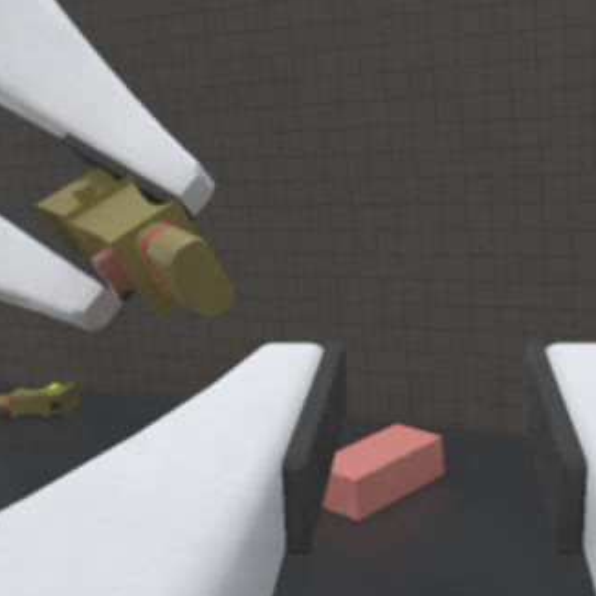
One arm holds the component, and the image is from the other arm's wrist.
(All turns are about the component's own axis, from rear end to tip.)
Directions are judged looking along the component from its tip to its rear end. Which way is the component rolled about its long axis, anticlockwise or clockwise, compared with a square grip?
Clockwise
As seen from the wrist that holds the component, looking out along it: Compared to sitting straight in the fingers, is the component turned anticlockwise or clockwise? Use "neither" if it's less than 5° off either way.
Anticlockwise
